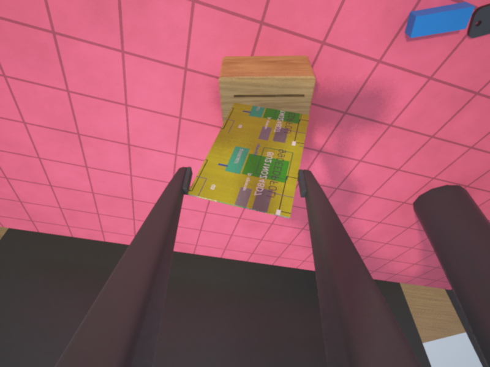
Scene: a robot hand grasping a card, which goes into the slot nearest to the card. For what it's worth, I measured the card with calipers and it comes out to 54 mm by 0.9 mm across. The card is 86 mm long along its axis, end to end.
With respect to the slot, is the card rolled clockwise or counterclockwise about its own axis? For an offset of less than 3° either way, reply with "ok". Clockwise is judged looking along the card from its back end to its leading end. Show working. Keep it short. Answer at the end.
Across its leading end, its midline runs from (236, 103) to (307, 115)
Matched to the slot, that would run from (236, 104) to (307, 114)
So it's rolled about 2° clockwise
Answer: ok

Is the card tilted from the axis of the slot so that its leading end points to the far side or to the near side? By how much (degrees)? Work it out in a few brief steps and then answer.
Leading end at (271, 109)
50 mm back along its center line: (254, 157)
If it were straight, that would be at (275, 156)
The difference has a component of 0.3 px to the far side
At about 1.26 px/mm, that's 0.3 / 1.26 = 0.2 mm
Its back end leans asin(0.2 / 50) = 0° that way
Answer: 0°

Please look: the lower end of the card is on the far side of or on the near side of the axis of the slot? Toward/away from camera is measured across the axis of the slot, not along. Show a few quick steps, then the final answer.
Leading end at (271, 109), slot at (269, 96)
Gap along the axis ≈ 23.5 mm
Pushed straight in, it lands at (269, 92)
Its miss has a component of 4.2 px to the near side
Scale that way ≈ 1.18 px/mm
Offset = 4.2 / 1.18 = 3.6 mm
Answer: Near side

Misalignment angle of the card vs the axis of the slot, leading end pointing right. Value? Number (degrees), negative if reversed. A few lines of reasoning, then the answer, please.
Leading end at (271, 109)
50 mm back along its center line: (254, 157)
If it were straight, that would be at (275, 156)
The difference has a component of 21.4 px left
At about 1.71 px/mm, that's 21.4 / 1.71 = 12.5 mm
Its back end leans asin(12.5 / 50) = 14° that way, so its leading end points right
Answer: 14

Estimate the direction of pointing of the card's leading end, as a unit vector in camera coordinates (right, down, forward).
[0.26, -0.75, 0.61]

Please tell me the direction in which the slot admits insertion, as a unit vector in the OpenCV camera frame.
[0.02, -0.75, 0.67]
